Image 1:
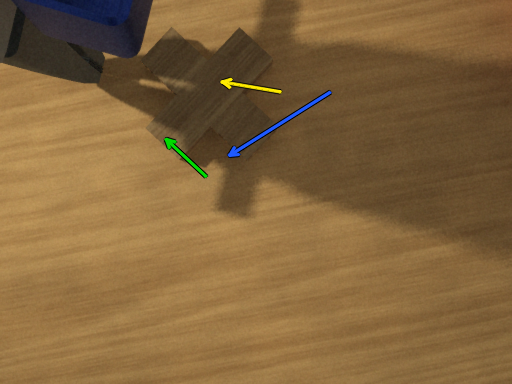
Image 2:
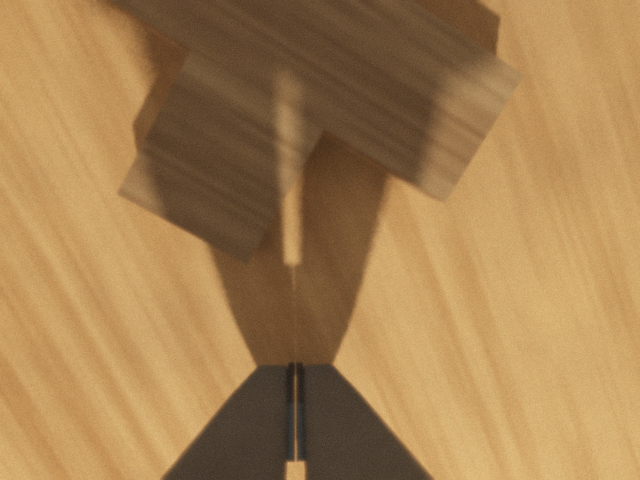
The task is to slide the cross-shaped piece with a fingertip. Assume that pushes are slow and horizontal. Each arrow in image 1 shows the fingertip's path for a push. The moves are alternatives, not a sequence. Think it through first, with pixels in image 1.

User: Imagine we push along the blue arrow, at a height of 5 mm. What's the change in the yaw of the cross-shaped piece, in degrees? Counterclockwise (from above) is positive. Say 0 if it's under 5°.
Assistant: Center of mass: (210, 96)
Path: (329, 92) to (229, 155)
Looking along the push, its line passes 35 mm left of the center of mass.
Pushing on the left turns it clockwise.
Answer: -38

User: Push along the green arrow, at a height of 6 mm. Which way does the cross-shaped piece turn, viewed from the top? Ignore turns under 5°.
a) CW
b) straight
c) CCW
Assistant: Center of mass: (210, 96)
Path: (205, 176) to (166, 139)
Looking along the push, its line passes 36 mm left of the center of mass.
Pushing on the left turns it clockwise.
Answer: a
